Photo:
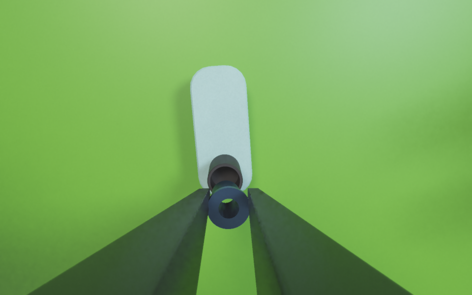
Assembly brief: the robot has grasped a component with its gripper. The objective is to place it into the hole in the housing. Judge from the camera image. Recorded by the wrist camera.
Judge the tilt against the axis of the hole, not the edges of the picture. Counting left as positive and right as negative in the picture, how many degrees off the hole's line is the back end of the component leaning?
-3°
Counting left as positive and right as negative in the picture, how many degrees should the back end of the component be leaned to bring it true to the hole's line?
3°
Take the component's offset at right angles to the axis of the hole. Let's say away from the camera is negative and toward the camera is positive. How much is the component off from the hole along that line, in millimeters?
-4 mm
